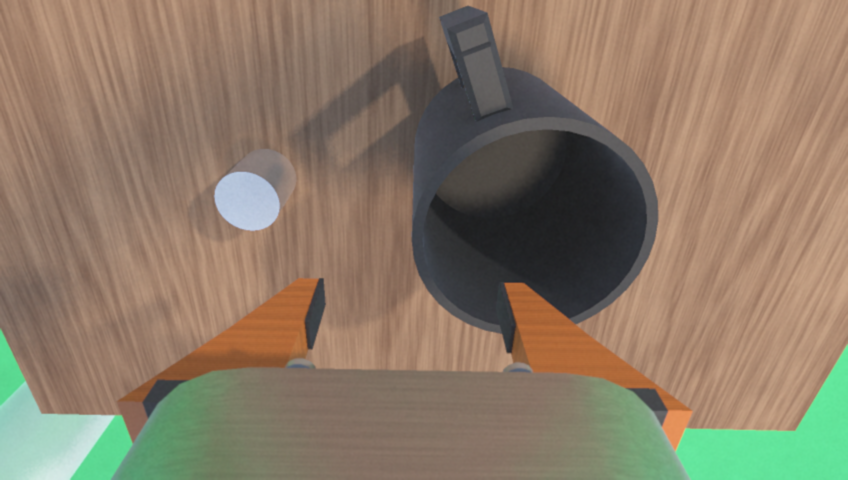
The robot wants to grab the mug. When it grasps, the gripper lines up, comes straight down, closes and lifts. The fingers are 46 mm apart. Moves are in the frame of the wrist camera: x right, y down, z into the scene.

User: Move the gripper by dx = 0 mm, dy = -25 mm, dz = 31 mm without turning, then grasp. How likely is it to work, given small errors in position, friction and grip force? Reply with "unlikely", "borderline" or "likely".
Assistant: likely

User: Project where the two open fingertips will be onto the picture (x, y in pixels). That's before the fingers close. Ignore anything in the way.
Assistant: (344, 207) and (482, 210)

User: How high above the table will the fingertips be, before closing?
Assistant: 82 mm
